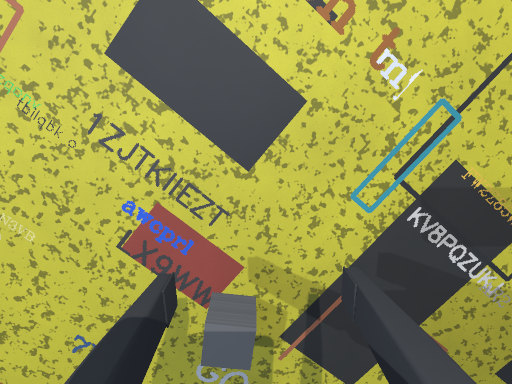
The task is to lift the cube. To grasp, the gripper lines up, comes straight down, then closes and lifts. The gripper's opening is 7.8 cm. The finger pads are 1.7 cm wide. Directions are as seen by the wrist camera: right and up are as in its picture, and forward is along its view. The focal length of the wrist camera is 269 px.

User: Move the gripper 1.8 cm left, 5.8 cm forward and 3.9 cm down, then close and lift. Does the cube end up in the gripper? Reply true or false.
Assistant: true

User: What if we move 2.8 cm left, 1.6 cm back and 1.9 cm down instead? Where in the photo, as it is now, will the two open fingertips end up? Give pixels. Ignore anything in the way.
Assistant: (95, 349) and (286, 342)

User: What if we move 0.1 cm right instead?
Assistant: (177, 288) and (342, 282)

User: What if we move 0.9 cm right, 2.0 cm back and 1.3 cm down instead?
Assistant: (184, 340) and (381, 333)

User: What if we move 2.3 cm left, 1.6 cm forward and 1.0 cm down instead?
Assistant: (141, 296) and (288, 291)

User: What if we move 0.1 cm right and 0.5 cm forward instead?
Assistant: (181, 285) and (341, 279)

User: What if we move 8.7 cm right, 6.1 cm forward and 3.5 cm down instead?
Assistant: (327, 308) and (439, 304)

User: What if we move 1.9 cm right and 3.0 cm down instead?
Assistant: (215, 353) and (381, 346)

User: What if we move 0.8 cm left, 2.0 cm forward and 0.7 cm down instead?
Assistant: (172, 289) and (316, 284)
